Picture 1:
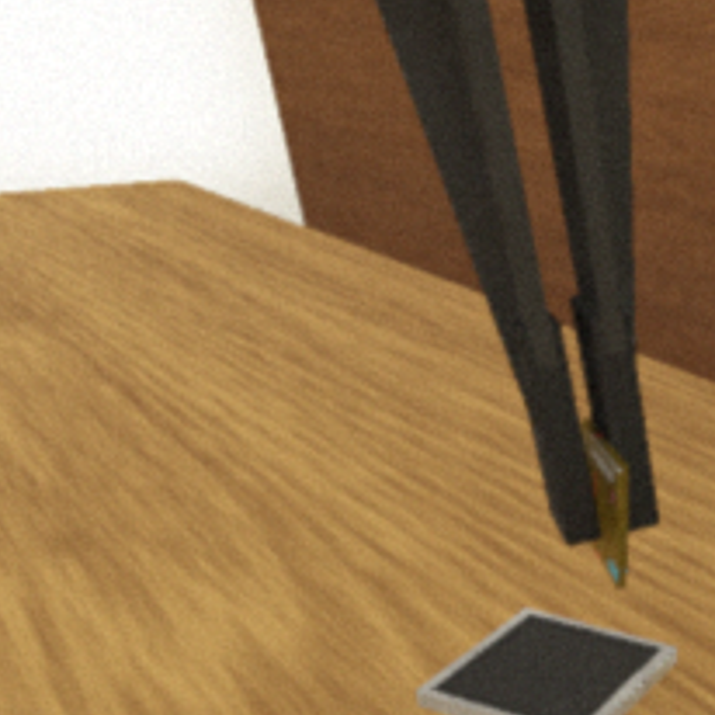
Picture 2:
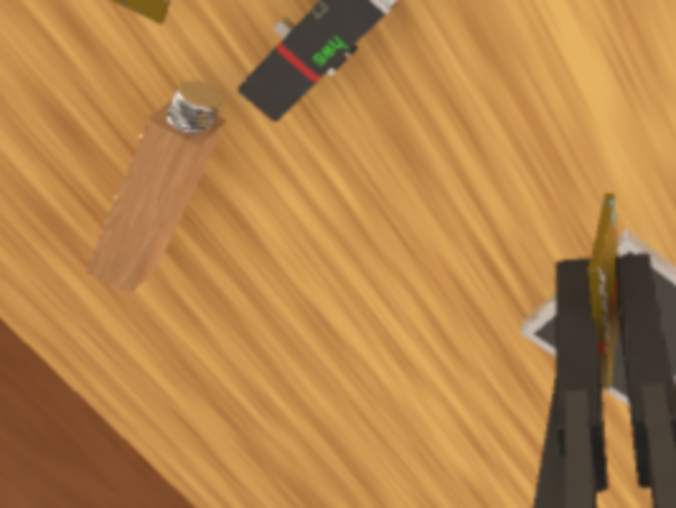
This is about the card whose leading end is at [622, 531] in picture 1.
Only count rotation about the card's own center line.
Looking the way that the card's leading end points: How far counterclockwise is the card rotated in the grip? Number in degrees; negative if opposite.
11
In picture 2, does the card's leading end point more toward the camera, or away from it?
Toward
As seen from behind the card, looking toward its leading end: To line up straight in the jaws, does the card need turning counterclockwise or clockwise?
Clockwise
